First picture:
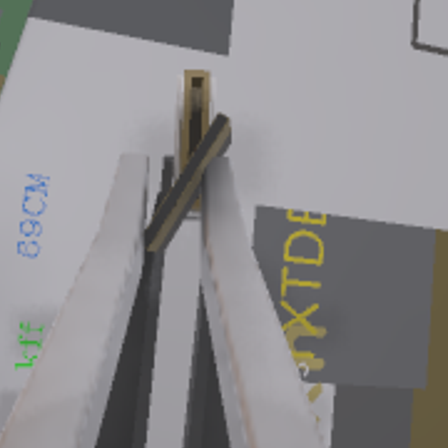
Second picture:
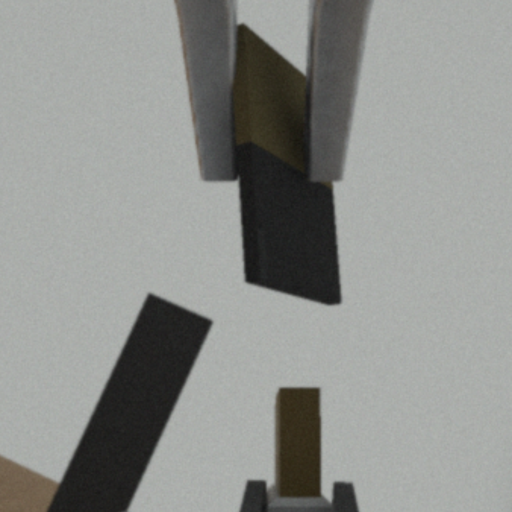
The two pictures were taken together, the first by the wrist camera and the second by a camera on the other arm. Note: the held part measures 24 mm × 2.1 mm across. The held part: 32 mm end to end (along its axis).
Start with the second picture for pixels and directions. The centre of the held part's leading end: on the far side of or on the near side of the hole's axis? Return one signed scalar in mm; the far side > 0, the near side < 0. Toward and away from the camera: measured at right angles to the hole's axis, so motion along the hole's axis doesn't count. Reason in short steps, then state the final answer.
Leading end at (298, 294), hole at (295, 392)
Gap along the axis ≈ 12.2 mm
Pushed straight in, it lands at (298, 387)
Its miss has a component of 5.1 px to the near side
Scale that way ≈ 0.42 px/mm
Offset = 5.1 / 0.42 = 12.1 mm
Answer: -12.1
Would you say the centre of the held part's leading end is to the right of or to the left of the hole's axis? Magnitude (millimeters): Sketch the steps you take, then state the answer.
Leading end at (298, 294), hole at (295, 392)
Gap along the axis ≈ 12.2 mm
Pushed straight in, it lands at (298, 387)
Its miss has a component of 3.2 px right
Scale that way ≈ 7.3 px/mm
Offset = 3.2 / 7.3 = 0.4 mm
Answer: Right, 0.4 mm
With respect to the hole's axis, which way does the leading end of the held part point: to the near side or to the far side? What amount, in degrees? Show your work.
Leading end at (298, 294)
30 mm back along its center line: (282, 76)
If it were straight, that would be at (297, 76)
The difference has a component of 0.5 px to the near side
At about 3.4 px/mm, that's 0.5 / 3.4 = 0.1 mm
Its back end leans asin(0.1 / 30) = 0° that way
Answer: 0°
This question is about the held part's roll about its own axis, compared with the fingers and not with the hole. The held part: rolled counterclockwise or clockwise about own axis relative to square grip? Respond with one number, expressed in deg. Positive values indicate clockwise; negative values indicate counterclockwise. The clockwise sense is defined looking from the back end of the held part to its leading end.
+29
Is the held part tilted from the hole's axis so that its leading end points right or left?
Right
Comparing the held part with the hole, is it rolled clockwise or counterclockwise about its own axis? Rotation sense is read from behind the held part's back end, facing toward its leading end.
Clockwise
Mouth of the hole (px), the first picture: (195, 137)
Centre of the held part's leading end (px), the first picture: (193, 194)
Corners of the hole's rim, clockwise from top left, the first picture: (191, 76), (203, 77), (198, 198), (186, 198)
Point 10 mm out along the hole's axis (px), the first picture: (196, 130)
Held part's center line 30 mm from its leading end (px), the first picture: (184, 181)
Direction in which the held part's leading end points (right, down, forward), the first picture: [0.04, 0.16, 0.99]
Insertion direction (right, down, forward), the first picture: [-0.03, 0.16, 0.99]
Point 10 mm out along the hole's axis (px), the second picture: (295, 324)
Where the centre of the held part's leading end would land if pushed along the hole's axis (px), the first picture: (191, 198)
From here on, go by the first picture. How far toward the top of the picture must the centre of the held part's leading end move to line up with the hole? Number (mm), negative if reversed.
+12.1
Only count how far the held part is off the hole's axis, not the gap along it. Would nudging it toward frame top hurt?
No
